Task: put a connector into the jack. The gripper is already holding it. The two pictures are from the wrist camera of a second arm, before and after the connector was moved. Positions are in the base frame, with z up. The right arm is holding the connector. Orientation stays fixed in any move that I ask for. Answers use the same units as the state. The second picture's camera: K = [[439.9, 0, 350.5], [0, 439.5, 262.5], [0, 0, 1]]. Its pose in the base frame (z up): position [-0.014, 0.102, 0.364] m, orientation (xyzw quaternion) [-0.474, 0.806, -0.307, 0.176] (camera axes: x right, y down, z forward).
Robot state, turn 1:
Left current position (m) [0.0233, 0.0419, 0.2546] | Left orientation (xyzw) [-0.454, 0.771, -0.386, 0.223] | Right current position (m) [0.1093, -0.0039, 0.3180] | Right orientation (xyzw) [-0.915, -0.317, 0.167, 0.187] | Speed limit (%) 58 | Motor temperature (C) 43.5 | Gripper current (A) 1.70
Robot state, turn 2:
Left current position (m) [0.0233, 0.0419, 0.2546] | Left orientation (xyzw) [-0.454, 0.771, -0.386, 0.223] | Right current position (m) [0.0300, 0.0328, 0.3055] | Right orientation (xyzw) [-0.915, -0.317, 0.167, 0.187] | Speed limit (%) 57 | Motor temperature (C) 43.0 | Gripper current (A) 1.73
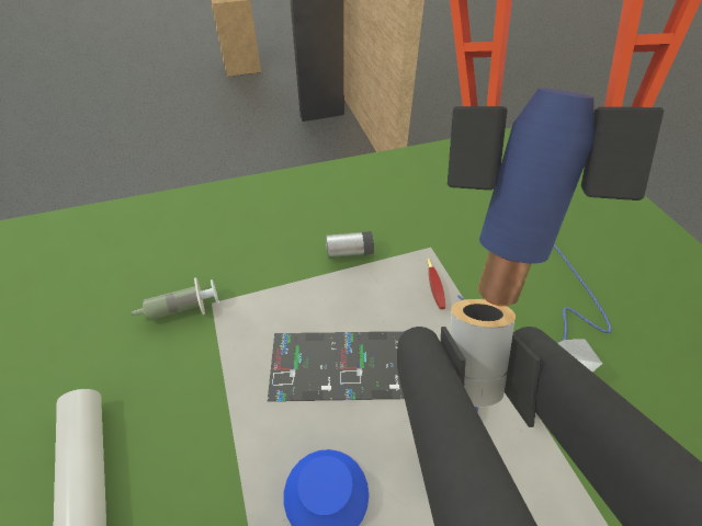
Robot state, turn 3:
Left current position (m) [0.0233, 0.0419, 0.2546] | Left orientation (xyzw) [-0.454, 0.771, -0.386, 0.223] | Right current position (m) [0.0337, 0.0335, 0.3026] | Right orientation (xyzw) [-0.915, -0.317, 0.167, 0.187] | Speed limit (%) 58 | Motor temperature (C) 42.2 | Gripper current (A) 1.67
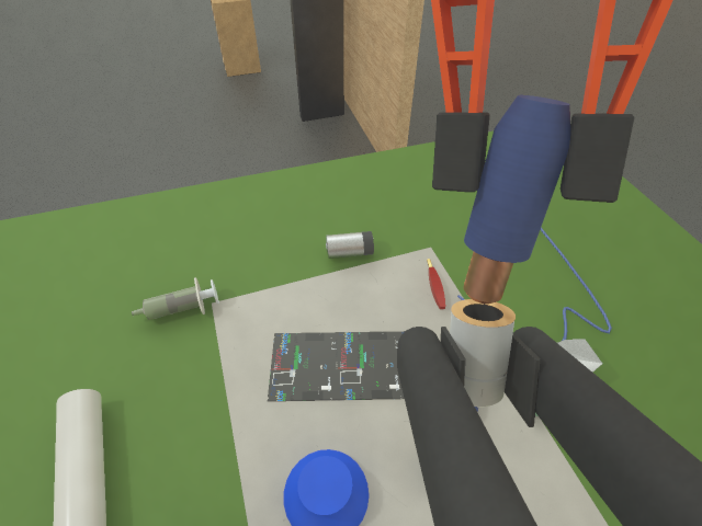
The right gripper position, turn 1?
[0.1093, -0.0039, 0.3180]
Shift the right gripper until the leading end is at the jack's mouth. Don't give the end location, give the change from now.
[-0.0016, -0.0008, -0.0055]
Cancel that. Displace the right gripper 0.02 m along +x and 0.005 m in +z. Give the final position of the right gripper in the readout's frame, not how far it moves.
[0.0537, 0.0335, 0.3076]
